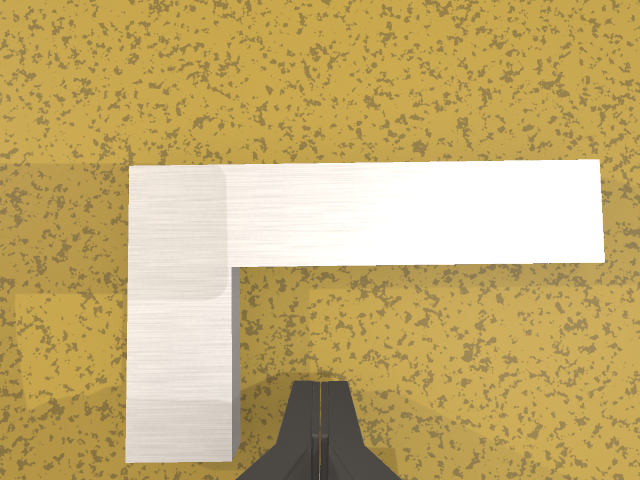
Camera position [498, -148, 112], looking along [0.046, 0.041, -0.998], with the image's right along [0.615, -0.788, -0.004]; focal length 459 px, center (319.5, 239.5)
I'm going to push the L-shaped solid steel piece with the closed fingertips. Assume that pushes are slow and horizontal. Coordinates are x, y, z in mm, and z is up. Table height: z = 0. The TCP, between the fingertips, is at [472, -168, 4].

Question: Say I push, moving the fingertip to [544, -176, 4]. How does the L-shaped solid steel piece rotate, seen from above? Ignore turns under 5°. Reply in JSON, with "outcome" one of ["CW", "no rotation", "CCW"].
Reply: {"outcome": "CCW"}
